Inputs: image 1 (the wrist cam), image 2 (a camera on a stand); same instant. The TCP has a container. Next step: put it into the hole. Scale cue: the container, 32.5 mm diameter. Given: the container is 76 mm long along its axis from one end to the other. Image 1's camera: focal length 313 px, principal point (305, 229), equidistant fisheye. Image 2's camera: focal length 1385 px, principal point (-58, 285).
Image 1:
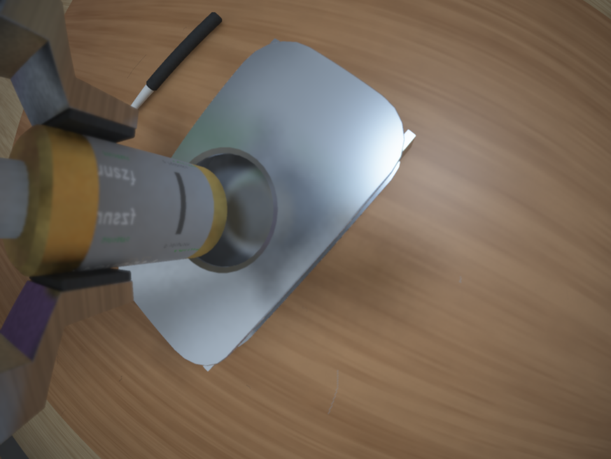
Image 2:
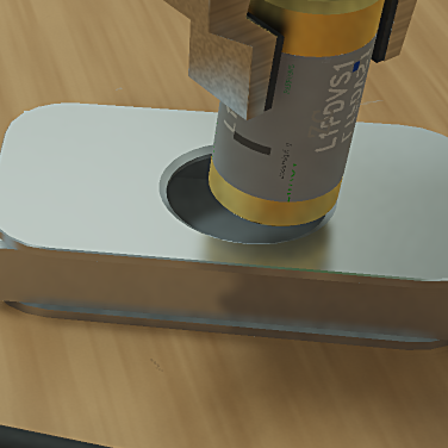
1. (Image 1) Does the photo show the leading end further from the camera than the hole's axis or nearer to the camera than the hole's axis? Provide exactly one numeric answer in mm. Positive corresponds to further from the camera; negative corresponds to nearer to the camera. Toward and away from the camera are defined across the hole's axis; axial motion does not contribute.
7.9
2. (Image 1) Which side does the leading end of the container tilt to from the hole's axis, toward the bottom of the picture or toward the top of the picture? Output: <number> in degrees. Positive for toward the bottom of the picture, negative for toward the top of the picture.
1
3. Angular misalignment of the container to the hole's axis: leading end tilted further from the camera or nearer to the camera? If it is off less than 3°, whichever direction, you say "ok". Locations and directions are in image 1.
nearer
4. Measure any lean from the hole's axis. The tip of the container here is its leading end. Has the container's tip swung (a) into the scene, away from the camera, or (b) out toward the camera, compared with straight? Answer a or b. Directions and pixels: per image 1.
b
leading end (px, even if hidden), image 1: (192, 211)
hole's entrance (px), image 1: (218, 209)
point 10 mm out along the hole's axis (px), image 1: (203, 209)
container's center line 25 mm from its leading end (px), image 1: (140, 207)
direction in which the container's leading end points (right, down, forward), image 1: [0.31, 0.00, 0.95]
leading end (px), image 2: (272, 189)
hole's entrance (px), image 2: (247, 191)
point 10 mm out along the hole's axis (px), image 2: (251, 159)
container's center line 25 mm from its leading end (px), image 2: (287, 110)
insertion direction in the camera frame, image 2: [0.03, 0.77, 0.63]
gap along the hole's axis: 4.8 mm
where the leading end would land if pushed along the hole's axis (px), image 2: (269, 205)
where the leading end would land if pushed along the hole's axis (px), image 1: (199, 212)
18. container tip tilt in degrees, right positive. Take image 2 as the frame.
-2
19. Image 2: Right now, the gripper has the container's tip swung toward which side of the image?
Left
